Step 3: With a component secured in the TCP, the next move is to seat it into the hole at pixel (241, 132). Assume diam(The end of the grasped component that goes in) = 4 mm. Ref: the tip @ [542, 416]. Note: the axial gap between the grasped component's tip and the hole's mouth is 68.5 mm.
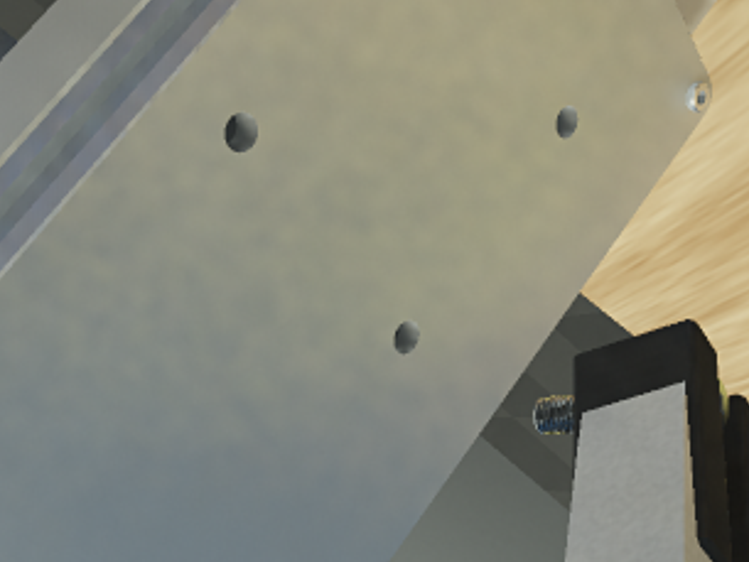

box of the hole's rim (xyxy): [224, 112, 257, 152]
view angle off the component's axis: 59°
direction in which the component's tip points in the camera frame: [-0.89, 0.05, 0.45]
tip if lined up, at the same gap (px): [640, 245]
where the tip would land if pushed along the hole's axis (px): [152, 268]

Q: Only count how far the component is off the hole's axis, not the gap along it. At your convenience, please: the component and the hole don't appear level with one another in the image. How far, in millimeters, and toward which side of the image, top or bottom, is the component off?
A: Toward the bottom, 20.6 mm

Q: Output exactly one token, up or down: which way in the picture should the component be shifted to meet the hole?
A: up

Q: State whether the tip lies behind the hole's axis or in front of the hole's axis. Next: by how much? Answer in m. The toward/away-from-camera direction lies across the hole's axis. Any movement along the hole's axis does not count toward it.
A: in front, 0.0070 m

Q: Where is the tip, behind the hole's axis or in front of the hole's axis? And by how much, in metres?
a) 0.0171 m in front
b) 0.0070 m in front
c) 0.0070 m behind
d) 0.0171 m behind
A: b

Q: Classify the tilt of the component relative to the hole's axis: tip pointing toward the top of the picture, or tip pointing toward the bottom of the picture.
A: down

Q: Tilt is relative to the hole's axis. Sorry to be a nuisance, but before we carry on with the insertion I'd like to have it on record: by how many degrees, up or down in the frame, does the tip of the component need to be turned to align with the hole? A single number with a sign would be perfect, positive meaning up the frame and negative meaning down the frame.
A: +21°

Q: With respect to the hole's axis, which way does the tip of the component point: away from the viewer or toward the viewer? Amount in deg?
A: Can't tell exactly from this view: probably between 21° toward and 7° away. A closer look or another angle would help.
